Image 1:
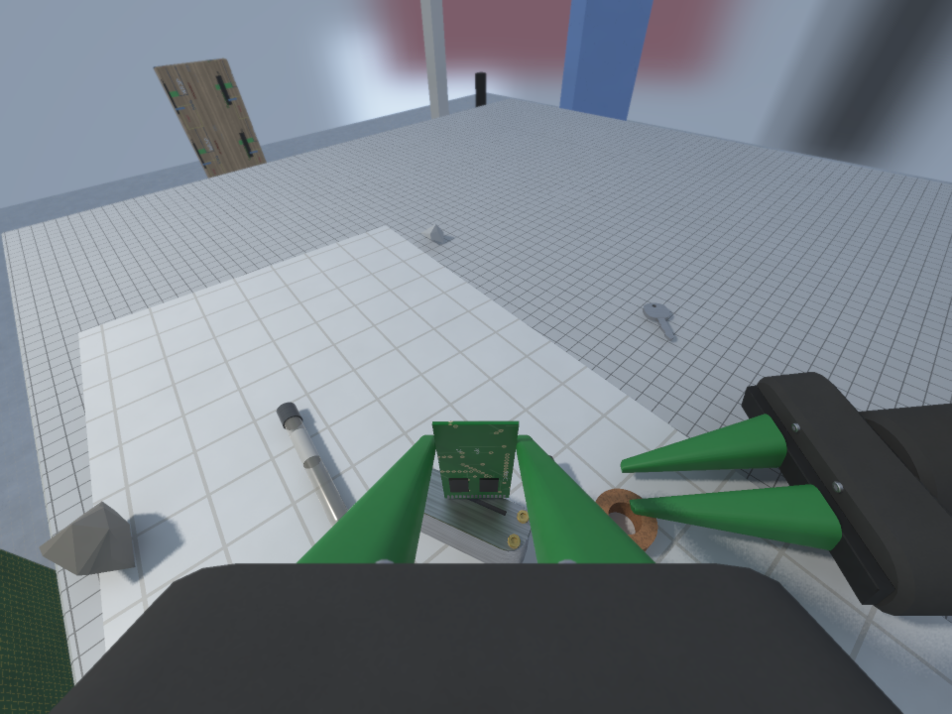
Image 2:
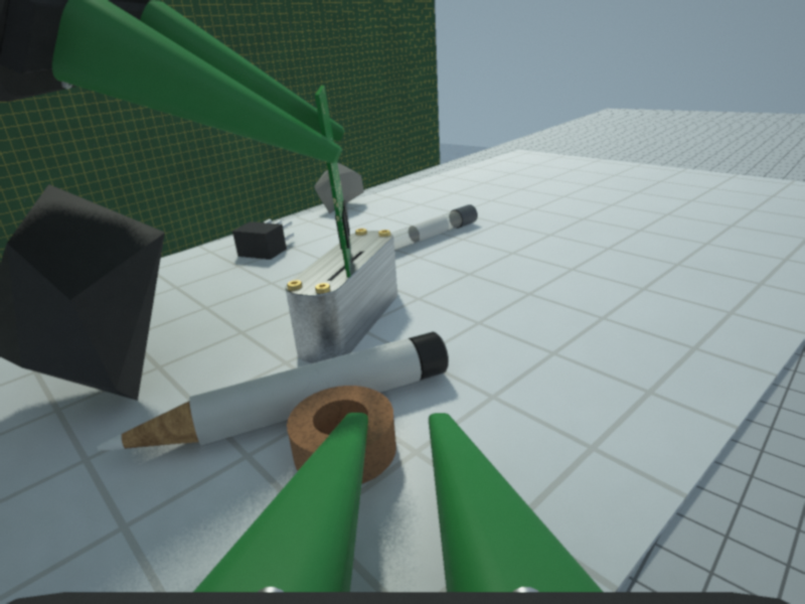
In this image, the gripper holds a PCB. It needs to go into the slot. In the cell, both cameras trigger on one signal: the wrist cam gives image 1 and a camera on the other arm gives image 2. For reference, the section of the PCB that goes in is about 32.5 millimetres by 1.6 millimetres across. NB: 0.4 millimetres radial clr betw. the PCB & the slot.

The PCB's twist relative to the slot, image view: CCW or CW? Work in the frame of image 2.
CCW

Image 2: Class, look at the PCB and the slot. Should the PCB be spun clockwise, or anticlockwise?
clockwise

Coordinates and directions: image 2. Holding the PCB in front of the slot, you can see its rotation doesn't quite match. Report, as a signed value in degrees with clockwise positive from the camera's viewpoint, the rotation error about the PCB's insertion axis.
-25 degrees

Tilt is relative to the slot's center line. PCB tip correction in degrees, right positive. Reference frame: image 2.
-3

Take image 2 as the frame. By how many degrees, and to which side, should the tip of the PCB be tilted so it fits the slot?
3° to the left

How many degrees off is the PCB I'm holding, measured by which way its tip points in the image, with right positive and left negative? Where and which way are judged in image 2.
3°

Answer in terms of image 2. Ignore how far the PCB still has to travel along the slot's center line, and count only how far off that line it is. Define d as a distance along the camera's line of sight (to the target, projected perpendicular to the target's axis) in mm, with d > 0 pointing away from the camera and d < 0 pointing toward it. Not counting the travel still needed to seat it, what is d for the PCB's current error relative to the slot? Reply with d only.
-0.8

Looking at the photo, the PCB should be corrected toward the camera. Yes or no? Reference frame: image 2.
No

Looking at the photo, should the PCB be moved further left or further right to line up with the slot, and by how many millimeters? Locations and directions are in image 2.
Further left, 1.2 mm

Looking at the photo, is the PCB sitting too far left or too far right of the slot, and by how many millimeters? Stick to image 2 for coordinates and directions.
Too far right, 1.2 mm

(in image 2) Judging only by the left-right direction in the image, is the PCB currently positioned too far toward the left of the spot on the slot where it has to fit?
No
